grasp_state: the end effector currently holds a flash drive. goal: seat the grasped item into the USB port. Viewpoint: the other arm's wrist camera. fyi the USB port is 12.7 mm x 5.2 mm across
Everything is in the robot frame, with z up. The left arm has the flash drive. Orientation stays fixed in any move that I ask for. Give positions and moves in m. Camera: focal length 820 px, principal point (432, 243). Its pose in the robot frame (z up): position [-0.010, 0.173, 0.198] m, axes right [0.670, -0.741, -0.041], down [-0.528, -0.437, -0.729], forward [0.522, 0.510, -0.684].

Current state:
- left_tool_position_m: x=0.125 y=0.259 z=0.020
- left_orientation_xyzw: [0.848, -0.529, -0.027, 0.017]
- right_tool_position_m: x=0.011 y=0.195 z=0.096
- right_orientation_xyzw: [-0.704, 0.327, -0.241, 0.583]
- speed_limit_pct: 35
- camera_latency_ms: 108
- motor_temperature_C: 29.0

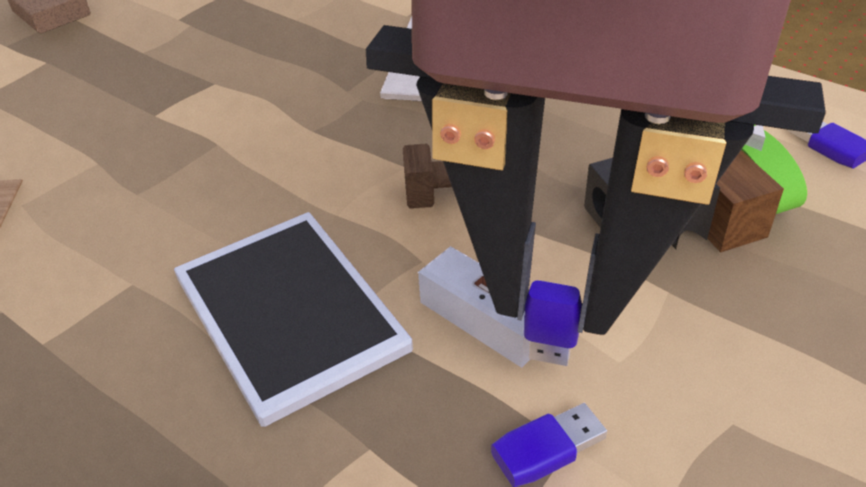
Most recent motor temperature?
29.0 C
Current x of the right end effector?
0.011
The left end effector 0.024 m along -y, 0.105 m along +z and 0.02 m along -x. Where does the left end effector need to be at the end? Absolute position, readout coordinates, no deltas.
x=0.105 y=0.235 z=0.125
